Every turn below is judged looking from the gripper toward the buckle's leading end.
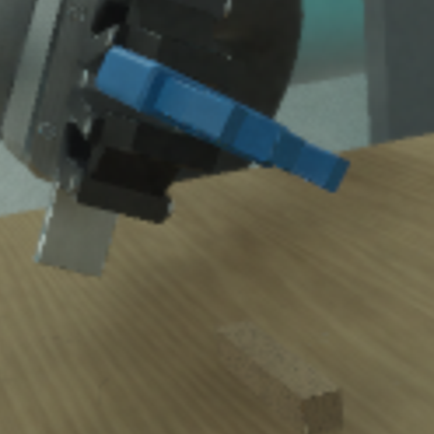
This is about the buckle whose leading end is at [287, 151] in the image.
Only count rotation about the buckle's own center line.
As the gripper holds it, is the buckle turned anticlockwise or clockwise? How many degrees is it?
7° anticlockwise

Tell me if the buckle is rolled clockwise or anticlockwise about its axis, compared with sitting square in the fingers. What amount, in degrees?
7° anticlockwise
